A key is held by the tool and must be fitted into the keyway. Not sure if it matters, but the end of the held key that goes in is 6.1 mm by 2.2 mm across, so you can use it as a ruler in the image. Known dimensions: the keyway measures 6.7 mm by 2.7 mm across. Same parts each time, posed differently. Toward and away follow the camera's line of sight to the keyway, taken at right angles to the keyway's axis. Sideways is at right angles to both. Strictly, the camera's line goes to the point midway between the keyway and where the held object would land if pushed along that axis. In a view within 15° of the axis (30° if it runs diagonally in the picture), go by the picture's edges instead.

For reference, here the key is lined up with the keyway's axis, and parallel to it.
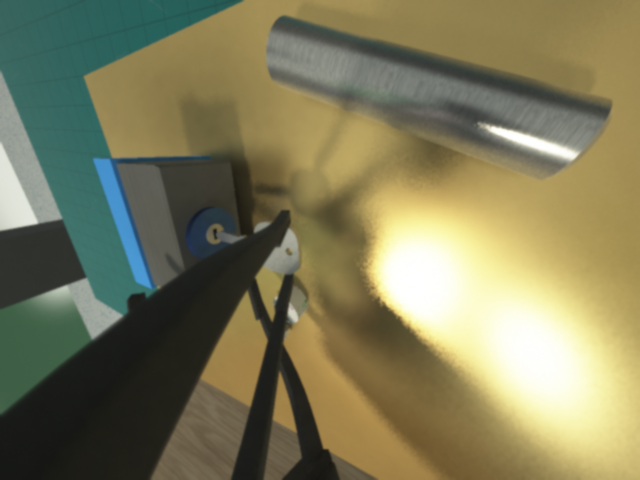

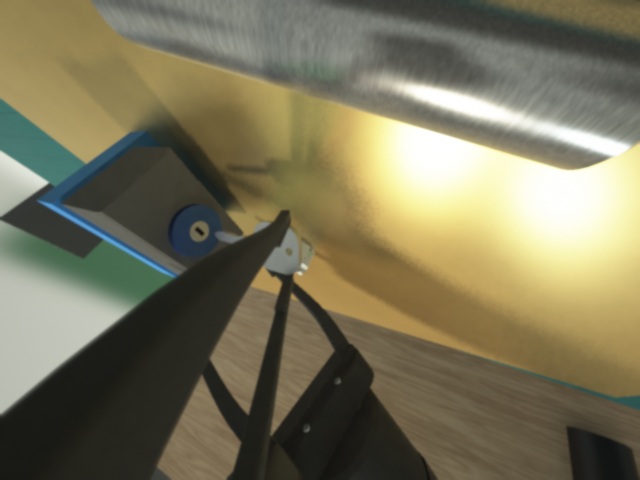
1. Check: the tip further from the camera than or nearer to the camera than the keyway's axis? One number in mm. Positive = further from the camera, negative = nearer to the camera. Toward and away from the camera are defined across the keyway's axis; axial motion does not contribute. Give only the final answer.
+3.6
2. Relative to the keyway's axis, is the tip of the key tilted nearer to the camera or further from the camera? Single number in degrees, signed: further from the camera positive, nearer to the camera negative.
-1
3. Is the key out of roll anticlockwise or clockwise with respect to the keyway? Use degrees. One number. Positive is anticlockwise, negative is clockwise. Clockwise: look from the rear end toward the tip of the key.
-34
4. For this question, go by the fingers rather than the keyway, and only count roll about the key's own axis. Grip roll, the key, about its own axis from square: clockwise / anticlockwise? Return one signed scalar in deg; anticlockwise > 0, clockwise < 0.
0
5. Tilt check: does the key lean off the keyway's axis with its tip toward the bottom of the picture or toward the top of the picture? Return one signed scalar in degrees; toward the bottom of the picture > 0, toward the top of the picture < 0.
0
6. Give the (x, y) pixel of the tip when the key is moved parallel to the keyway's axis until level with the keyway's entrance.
(205, 231)

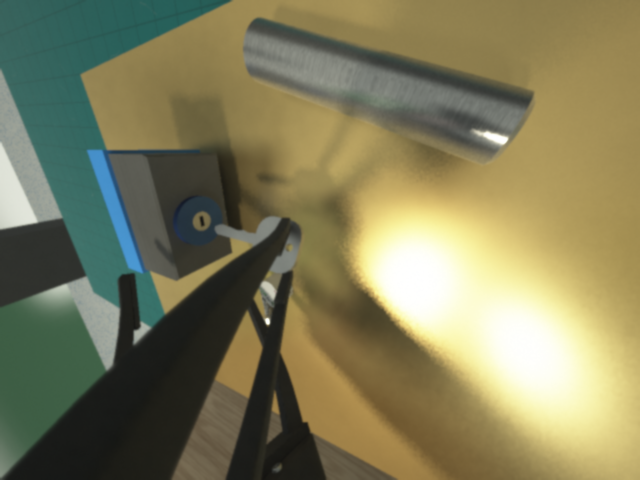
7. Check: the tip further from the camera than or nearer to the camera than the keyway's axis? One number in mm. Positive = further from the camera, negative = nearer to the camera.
-4.2
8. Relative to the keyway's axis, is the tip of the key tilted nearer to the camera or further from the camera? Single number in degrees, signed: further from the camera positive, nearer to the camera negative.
-1
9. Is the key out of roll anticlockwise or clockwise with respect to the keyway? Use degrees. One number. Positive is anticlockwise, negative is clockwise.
-29
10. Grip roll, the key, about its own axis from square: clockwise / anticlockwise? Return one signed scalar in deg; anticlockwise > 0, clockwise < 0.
-29
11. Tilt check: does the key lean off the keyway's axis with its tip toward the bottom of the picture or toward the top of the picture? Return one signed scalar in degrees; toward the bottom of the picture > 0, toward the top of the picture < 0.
-3
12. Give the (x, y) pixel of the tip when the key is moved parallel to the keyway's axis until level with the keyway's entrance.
(195, 223)

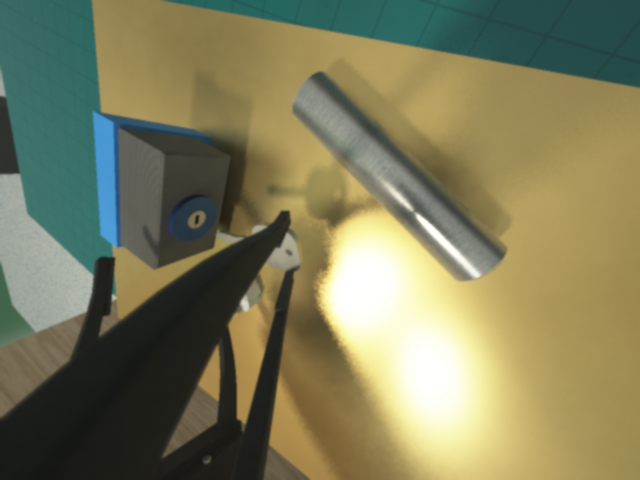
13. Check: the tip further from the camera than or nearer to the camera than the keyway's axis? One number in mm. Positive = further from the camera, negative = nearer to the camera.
-4.5
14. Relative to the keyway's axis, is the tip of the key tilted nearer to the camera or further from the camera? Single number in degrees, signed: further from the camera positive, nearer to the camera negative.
+15
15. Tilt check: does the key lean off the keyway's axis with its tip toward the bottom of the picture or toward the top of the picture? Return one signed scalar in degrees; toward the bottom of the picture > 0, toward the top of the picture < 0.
+14
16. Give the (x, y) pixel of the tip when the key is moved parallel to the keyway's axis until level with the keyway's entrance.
(191, 217)

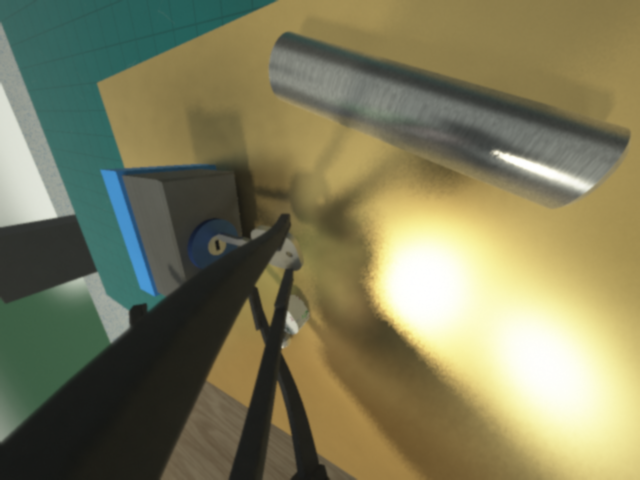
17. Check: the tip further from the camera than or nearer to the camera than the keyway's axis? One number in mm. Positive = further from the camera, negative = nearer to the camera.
-2.1
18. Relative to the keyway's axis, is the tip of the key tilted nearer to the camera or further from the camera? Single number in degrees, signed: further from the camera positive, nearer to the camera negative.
-2
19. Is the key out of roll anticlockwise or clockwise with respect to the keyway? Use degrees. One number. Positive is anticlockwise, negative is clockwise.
+22
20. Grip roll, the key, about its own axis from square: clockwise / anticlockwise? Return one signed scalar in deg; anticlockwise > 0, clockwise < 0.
+22
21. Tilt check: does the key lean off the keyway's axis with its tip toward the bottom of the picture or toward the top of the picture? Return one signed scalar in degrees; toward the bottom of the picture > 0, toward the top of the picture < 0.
+2
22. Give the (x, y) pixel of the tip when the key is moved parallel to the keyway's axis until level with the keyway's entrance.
(217, 235)
